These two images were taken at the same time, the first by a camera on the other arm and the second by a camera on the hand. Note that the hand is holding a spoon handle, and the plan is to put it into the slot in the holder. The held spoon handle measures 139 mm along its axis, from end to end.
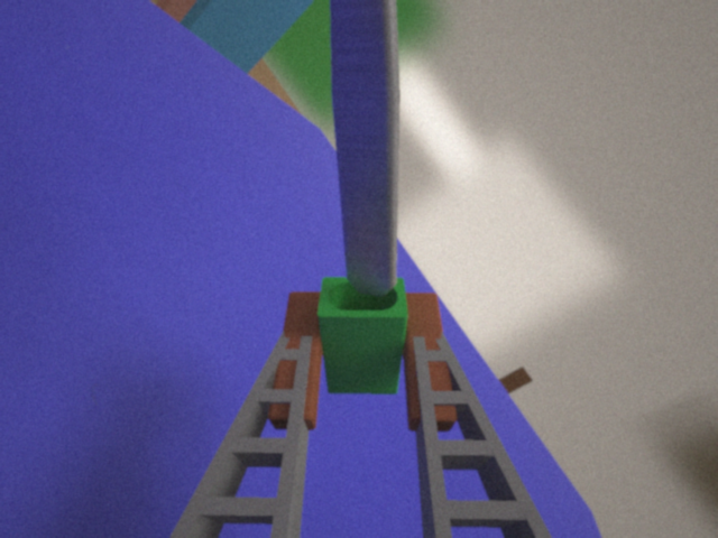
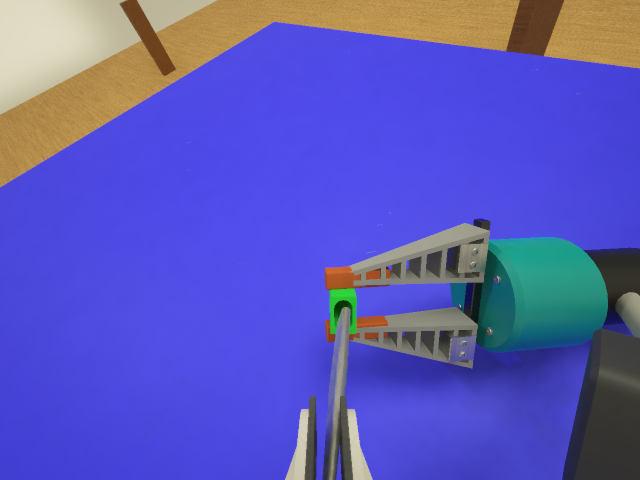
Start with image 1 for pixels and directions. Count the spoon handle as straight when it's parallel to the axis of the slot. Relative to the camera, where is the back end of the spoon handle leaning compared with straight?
Away from the camera
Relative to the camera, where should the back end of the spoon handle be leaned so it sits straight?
Toward the camera
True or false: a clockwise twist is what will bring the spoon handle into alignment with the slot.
False
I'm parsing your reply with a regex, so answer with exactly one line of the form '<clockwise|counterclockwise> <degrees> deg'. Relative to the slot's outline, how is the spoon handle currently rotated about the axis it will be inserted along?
clockwise 17.2 deg
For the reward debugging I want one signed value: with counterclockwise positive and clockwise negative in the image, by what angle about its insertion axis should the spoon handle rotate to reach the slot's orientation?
17.2°
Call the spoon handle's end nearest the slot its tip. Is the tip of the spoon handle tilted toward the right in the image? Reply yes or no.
yes
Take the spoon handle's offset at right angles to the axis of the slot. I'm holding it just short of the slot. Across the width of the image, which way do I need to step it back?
To the left.
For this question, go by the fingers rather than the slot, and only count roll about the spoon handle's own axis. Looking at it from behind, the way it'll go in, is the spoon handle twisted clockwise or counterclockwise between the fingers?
clockwise
